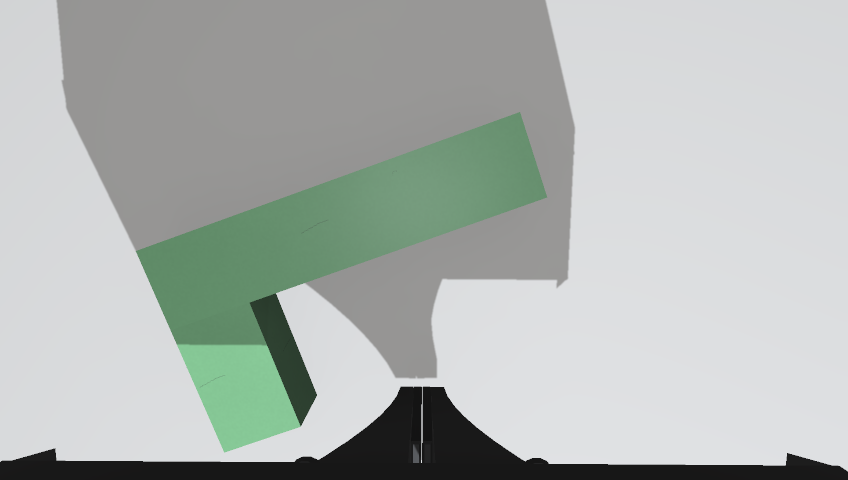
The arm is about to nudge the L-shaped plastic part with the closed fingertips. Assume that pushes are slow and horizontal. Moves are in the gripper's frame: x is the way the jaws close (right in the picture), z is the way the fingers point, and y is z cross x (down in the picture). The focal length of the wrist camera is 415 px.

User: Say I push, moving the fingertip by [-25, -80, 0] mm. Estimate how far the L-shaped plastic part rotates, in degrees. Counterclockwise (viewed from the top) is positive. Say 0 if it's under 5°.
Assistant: 43

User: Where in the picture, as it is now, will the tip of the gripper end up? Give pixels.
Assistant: [326, 99]
